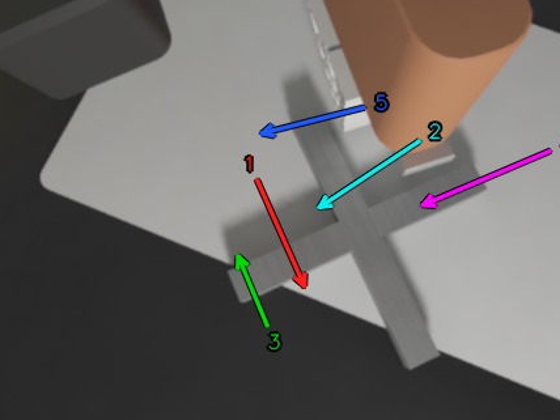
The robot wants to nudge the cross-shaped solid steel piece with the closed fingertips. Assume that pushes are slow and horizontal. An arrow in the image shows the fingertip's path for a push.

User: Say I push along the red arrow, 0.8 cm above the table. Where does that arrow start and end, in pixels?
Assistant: From [257, 180] to [304, 285]

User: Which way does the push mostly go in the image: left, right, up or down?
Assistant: down

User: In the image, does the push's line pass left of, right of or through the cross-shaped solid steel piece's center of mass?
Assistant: Left of it

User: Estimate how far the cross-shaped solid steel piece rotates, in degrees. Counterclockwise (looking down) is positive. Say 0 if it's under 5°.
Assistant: 20
